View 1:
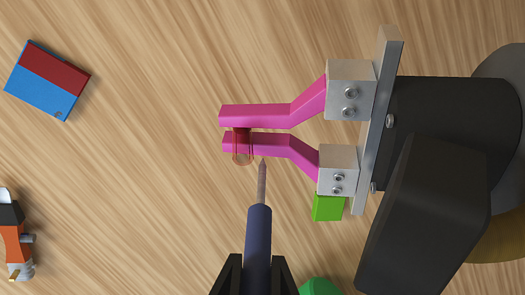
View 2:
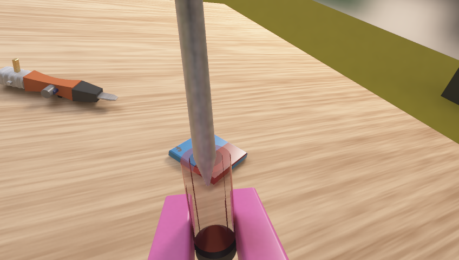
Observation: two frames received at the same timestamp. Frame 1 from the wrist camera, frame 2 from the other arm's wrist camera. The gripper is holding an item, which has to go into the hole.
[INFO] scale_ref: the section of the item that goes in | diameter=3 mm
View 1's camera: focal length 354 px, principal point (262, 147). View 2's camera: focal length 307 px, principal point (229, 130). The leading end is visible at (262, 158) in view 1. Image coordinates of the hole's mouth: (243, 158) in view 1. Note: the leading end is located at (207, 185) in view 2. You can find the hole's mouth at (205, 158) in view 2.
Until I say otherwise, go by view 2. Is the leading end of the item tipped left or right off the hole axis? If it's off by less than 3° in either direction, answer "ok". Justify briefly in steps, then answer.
Leading end at (207, 185)
20 mm back along its center line: (192, 37)
If it were straight, that would be at (191, 40)
The difference has a component of 1.9 px right
At about 9.12 px/mm, that's 1.9 / 9.12 = 0.2 mm
Its tail end leans asin(0.2 / 20) = 1° that way, so its leading end points left
Final answer: ok
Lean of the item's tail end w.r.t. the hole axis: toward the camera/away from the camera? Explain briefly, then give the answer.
If it were straight, the item would be seen about 50° from end-on
It's seen about 56° from end-on
Its tail end leans 56 - 50 = 6° away from the camera, so its leading end points toward the camera
Final answer: Away
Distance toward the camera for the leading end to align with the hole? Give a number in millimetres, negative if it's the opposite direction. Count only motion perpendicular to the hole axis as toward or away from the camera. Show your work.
View 2: leading end at (207, 185), hole at (205, 158)
View 1: leading end at (262, 158), hole at (243, 158)
Let g be the gap along the axis, d the offset away from view 2's camera, and s the offset to the right in view 2
s ≈ -0.1 mm
In view 2 it looks -3.8 mm out along the axis: 0.82 g + 0.57 d = -3.8
In view 1 it looks 7.7 mm across the axis (right is positive): -1.0 d - 0.07 s = 7.7
Solving: g = 0.7 mm, d = -7.7 mm
Final answer: -7.7
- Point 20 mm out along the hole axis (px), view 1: (244, 197)
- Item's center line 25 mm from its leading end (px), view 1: (260, 209)
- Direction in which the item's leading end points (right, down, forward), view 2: [0.06, 0.91, 0.41]
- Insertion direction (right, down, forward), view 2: [0.05, 0.86, 0.50]
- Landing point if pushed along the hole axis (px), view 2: (208, 189)
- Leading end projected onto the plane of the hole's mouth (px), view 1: (262, 157)
